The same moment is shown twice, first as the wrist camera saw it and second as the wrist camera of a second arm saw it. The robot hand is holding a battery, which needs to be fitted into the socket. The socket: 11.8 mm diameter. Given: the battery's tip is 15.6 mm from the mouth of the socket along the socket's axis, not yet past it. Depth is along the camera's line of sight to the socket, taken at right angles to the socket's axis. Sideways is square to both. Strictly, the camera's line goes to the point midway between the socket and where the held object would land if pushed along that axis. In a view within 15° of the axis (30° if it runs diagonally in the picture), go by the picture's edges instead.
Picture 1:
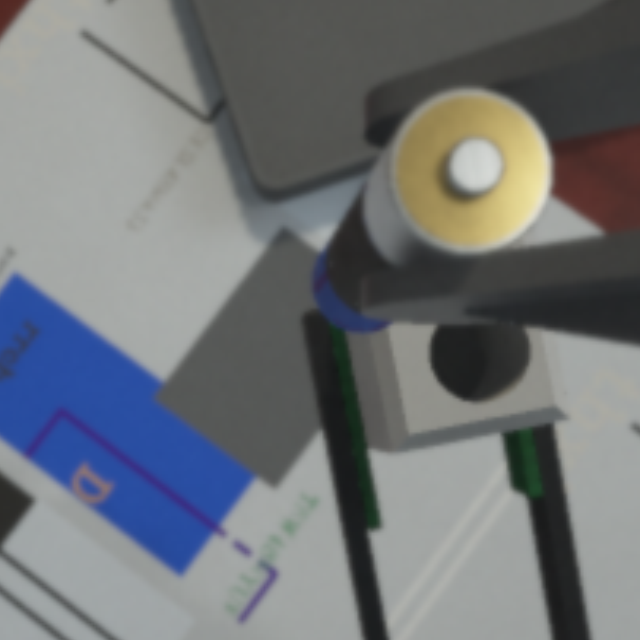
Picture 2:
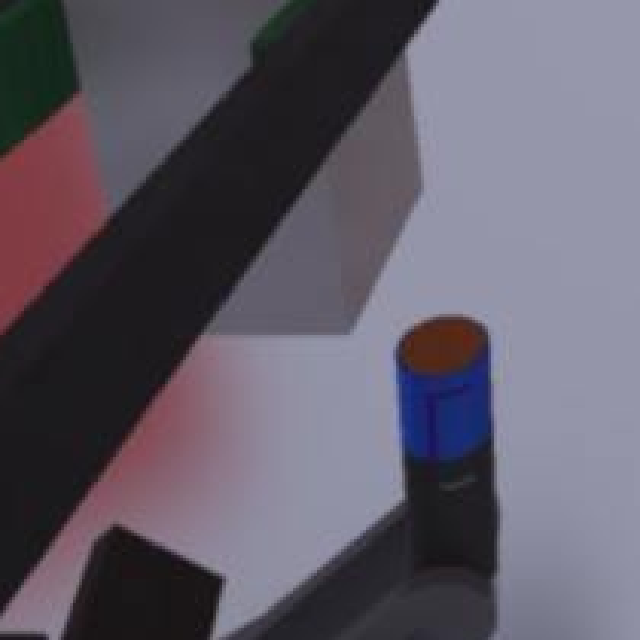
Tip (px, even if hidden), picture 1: (361, 282)
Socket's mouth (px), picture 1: (479, 352)
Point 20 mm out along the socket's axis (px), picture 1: (522, 339)
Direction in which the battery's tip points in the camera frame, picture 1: [-0.02, 0.00, 1.00]
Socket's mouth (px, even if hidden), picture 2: (272, 285)
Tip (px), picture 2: (442, 344)
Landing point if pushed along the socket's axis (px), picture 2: (429, 230)
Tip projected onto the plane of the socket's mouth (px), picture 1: (348, 299)

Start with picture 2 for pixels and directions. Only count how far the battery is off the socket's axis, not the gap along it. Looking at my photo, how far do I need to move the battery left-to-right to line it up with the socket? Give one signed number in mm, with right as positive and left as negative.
-16.3 mm

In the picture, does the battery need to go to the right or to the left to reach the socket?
It needs to go to the left.

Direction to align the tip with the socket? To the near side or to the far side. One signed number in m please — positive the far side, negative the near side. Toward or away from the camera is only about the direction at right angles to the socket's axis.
-0.0027

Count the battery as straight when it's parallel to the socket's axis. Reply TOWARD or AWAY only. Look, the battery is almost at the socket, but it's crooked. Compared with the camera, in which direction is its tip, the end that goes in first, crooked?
TOWARD

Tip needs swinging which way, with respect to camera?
Away from the camera.

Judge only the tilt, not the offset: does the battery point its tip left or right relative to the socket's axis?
Right

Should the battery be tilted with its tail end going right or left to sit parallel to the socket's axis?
Right

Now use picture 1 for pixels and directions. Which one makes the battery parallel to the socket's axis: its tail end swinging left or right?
Left

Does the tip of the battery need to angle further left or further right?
Further right

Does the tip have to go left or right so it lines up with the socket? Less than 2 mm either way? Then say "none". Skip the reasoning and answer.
Right

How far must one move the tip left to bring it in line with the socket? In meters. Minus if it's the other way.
-0.0154
